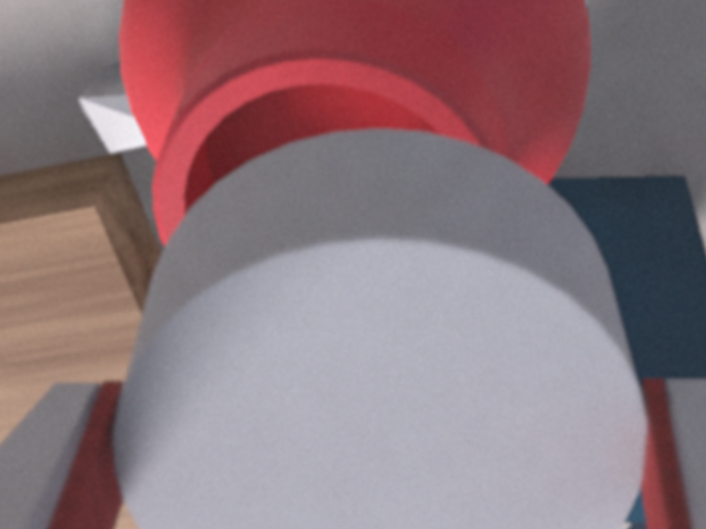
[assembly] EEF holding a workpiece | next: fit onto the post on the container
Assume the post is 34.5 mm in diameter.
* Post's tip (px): (329, 216)
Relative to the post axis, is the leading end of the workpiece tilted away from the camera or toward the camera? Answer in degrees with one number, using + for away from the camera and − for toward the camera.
1
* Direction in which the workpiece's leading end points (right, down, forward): [-0.04, -0.56, 0.83]
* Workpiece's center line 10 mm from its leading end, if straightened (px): (375, 410)
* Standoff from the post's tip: 18 mm
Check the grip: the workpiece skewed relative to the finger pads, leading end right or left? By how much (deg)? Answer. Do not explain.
3° left
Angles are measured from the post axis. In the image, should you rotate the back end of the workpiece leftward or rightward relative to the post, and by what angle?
Leftward, 3°
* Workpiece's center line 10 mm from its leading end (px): (383, 409)
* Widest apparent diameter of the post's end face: 341 px
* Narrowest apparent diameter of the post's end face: 289 px
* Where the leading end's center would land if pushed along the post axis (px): (393, 225)
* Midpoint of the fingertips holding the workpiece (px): (384, 415)
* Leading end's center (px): (382, 335)
